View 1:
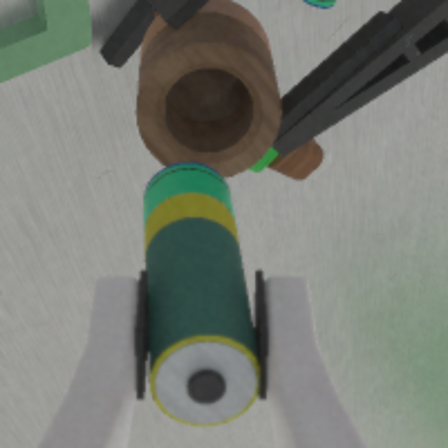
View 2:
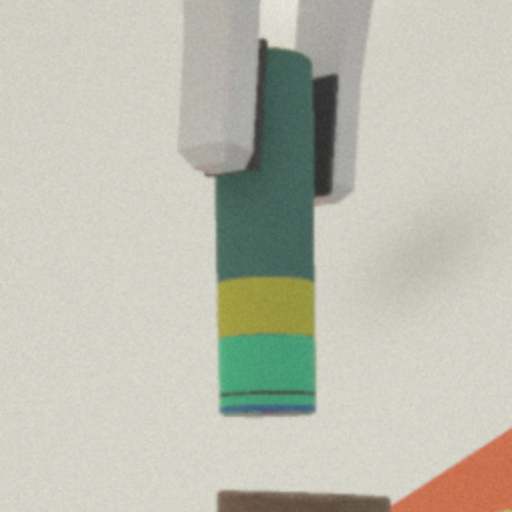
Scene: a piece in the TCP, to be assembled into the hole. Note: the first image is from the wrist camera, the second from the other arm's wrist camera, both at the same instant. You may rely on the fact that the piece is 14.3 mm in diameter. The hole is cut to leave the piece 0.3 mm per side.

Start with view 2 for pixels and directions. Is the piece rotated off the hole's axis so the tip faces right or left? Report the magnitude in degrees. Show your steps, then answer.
Tip at [267, 415]
30 mm back along its center line: [264, 205]
If it were straight, that would be at [275, 205]
The difference has a component of 10.7 px left
At about 6.94 px/mm, that's 10.7 / 6.94 = 1.5 mm
Its rear end leans asin(1.5 / 30) = 3° that way, so its tip points right
So: 3° right
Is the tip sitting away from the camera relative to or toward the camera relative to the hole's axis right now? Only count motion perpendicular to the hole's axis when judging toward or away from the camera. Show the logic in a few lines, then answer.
View 2: tip at [267, 415], hole at [304, 493]
View 1: tip at [187, 200], hole at [208, 114]
Let g be the gap along the axis, d the offset away from view 2's camera, and s the offset to the right in view 2
s ≈ -5.6 mm
In view 2 it looks 11.1 mm out along the axis: 1.0 g + 0.02 d = 11.1
In view 1 it looks -4.4 mm across the axis (right is positive): -0.8 d - 0.6 s = -4.4
Solving: g = 10.9 mm, d = 9.7 mm
So: Away
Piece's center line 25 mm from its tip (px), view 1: [195, 281]
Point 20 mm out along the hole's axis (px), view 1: [212, 164]
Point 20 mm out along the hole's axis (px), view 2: [309, 346]
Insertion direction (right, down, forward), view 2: [-0.04, 1.00, 0.06]
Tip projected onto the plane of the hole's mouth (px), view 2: [265, 490]
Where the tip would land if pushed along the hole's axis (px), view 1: [186, 172]
